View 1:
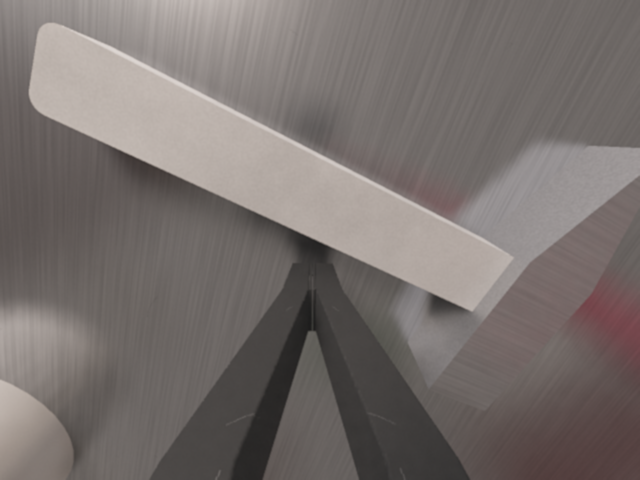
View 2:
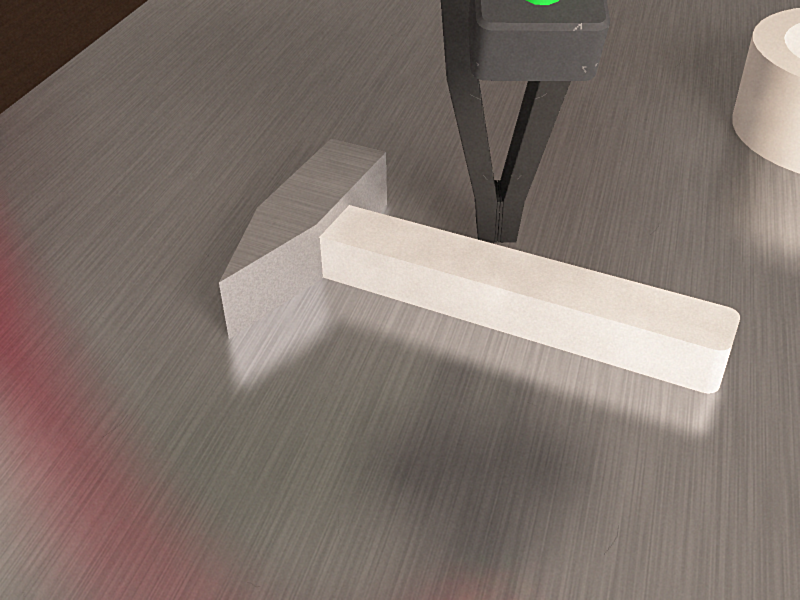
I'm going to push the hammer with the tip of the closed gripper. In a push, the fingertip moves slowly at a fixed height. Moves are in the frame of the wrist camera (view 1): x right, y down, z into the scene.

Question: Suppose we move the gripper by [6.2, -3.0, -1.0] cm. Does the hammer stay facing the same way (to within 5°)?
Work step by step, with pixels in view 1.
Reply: The push goes from [312, 282] to [473, 206].
In view 1, it goes mostly right.
The center of mass is at [487, 288].
The push's line passes above the center of mass.
Pushing right, above the center of mass, turns it clockwise.
Answer: No

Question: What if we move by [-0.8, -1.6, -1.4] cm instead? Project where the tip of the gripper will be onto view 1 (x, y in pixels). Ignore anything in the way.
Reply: [289, 244]
